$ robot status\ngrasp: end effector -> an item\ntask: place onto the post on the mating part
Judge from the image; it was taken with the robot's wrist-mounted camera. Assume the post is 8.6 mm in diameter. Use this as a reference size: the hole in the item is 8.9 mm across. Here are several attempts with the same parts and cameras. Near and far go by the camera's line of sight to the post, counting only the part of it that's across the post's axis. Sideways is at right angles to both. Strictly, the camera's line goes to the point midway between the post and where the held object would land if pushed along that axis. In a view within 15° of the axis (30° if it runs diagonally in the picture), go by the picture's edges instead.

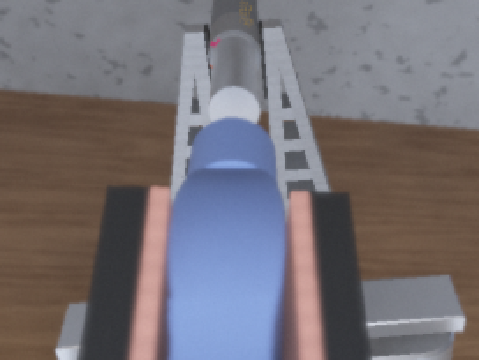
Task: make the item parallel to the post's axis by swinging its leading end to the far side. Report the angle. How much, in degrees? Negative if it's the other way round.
0
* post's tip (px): (234, 111)
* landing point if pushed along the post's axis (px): (234, 111)

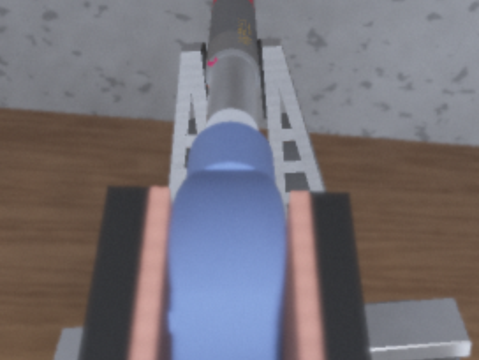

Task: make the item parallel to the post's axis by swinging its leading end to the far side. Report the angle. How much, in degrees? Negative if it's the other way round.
0
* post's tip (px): (231, 133)
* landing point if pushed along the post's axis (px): (231, 133)

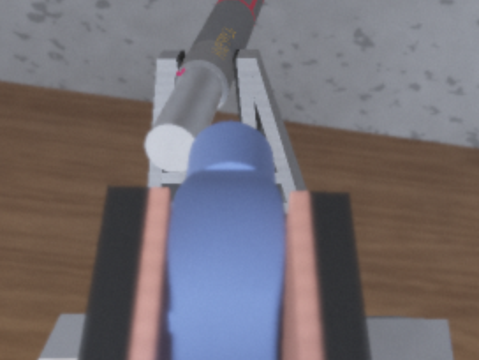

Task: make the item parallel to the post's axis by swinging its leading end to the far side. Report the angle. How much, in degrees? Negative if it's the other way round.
-4
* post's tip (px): (171, 149)
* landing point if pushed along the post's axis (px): (238, 137)

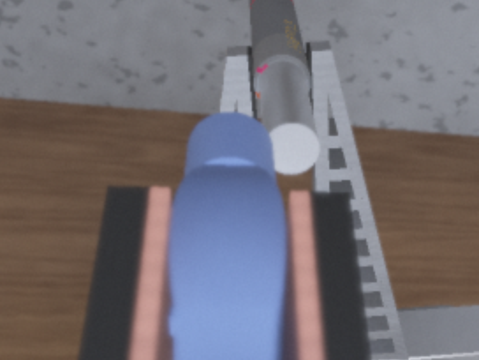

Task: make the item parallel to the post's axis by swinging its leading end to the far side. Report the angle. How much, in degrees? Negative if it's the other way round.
2
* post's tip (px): (291, 149)
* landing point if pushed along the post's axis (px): (230, 145)

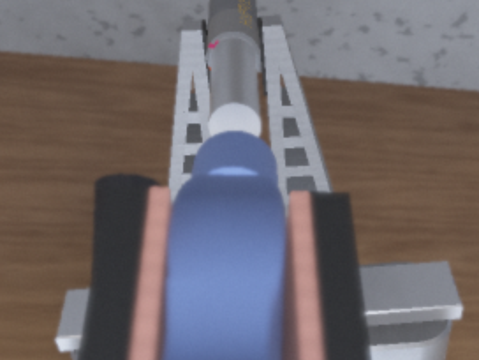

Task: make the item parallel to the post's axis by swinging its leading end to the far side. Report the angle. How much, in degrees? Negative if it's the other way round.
-9
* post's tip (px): (234, 127)
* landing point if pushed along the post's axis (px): (234, 126)

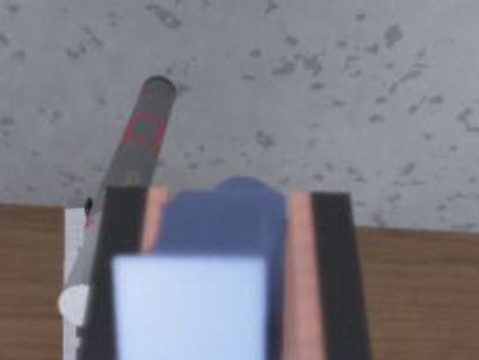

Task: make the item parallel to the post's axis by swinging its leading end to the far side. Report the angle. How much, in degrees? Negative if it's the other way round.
-13
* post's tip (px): (84, 306)
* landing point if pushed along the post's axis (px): (243, 201)

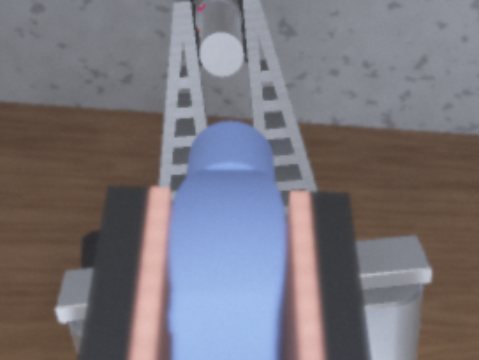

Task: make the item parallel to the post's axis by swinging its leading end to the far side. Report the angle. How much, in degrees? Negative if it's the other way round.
2
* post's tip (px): (221, 54)
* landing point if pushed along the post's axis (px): (223, 73)

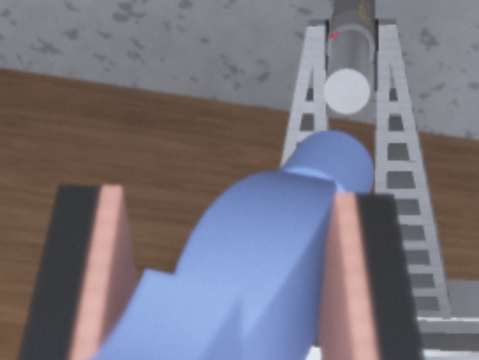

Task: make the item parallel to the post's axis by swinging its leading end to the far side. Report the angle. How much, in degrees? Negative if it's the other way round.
0
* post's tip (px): (346, 91)
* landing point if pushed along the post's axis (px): (341, 95)
